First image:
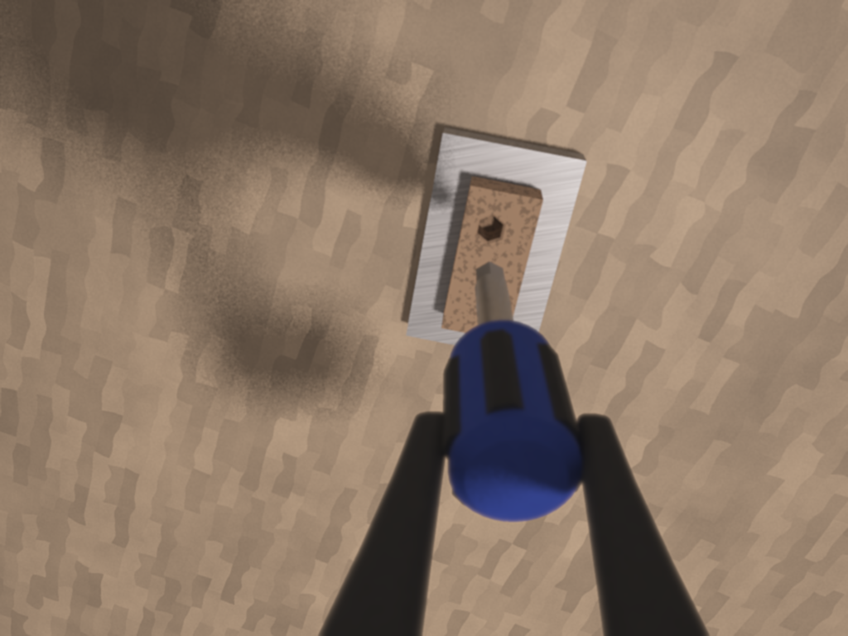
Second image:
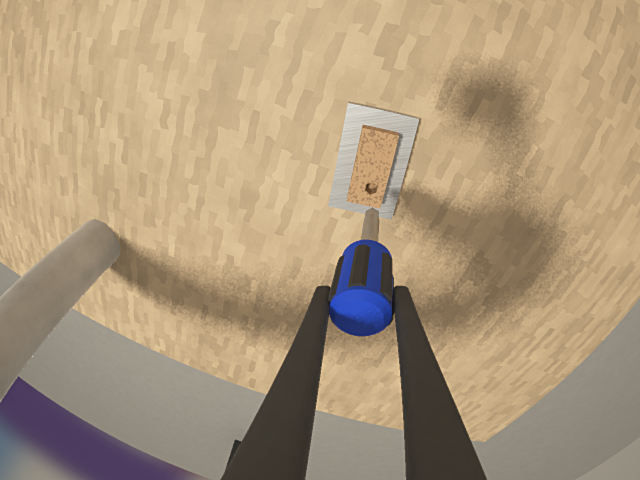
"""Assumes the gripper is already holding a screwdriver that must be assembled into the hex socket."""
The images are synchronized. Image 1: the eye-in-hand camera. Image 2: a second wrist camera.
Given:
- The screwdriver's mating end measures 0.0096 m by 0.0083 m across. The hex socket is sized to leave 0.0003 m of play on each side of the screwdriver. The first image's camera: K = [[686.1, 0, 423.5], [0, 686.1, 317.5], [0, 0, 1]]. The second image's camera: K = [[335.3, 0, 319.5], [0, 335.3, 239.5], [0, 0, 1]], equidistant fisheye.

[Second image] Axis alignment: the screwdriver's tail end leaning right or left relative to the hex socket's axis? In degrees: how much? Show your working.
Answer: Leading end at [372, 214]
50 mm back along its center line: [367, 256]
If it were straight, that would be at [373, 257]
The difference has a component of 5.7 px left
At about 1.99 px/mm, that's 5.7 / 1.99 = 2.9 mm
Its tail end leans asin(2.9 / 50) = 3° that way, so its leading end points right
So: Left, 3 deg

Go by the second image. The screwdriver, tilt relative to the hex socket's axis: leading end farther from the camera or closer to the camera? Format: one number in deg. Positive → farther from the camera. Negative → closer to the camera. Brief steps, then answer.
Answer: Leading end at [372, 214]
50 mm back along its center line: [367, 256]
If it were straight, that would be at [373, 257]
The difference has a component of 1.5 px closer to the camera
At about 1.67 px/mm, that's 1.5 / 1.67 = 0.9 mm
Its tail end leans asin(0.9 / 50) = 1° that way, so its leading end points farther from the camera
So: +1

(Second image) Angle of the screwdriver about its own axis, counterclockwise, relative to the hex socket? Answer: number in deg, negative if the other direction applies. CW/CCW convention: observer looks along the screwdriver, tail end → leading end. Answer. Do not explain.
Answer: +13
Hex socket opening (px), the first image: [490, 229]
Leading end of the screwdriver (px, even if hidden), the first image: [489, 274]
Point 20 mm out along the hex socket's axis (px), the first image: [489, 248]
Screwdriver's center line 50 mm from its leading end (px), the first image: [499, 355]
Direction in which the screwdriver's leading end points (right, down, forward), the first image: [0.03, -0.45, 0.89]
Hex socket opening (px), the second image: [371, 188]
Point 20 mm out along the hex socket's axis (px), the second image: [371, 199]
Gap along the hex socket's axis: 43.5 mm
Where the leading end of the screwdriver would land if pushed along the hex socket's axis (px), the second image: [371, 188]
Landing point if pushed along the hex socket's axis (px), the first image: [490, 229]
